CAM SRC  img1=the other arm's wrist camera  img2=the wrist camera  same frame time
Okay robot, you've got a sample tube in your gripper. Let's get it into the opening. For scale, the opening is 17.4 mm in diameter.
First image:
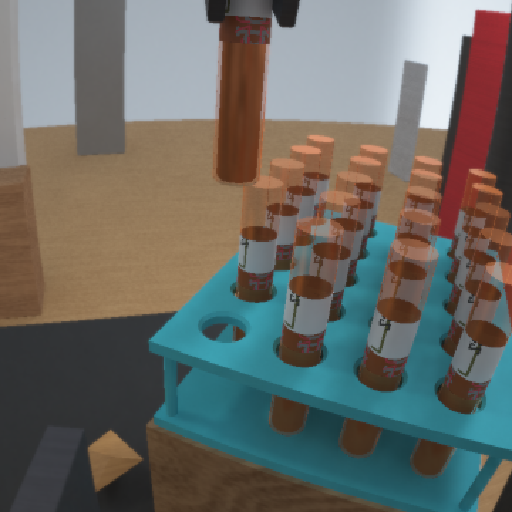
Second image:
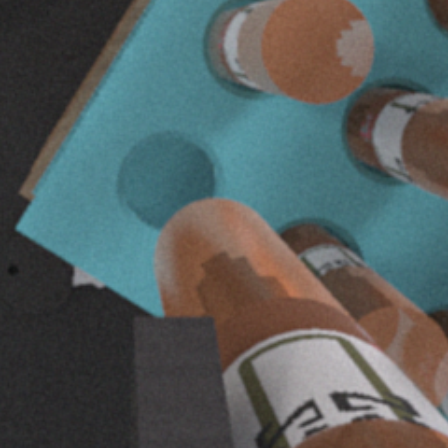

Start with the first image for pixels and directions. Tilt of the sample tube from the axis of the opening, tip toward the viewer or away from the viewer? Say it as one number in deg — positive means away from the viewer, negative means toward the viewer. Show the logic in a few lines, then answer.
If it were straight, the sample tube would be seen about 72° from end-on
It's seen about 72° from end-on
Its back end leans 72 - 72 = 0°
Answer: 0
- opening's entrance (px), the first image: (224, 326)
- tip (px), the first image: (236, 179)
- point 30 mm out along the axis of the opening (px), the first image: (228, 255)
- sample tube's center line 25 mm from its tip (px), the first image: (240, 103)
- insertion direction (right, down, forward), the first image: [-0.05, 0.87, 0.48]
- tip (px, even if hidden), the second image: (215, 260)
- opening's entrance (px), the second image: (171, 185)
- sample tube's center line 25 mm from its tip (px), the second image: (248, 323)
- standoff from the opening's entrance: 57.5 mm
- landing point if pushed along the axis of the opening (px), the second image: (176, 185)
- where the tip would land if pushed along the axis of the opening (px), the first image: (226, 326)
